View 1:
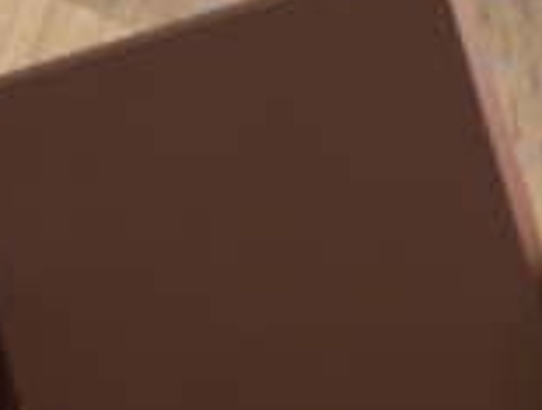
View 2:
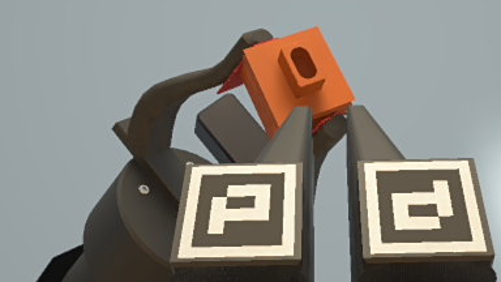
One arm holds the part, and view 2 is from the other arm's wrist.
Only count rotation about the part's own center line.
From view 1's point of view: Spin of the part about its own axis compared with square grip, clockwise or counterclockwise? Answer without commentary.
counterclockwise
